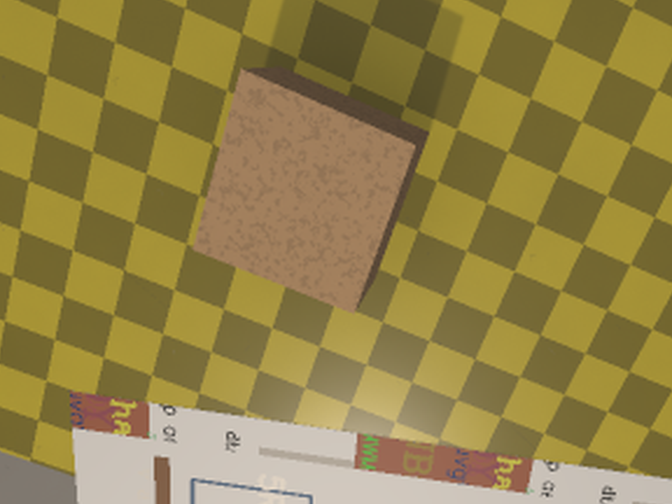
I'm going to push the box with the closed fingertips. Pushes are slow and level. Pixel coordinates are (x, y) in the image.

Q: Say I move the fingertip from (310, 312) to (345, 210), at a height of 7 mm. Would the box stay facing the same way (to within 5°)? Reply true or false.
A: false
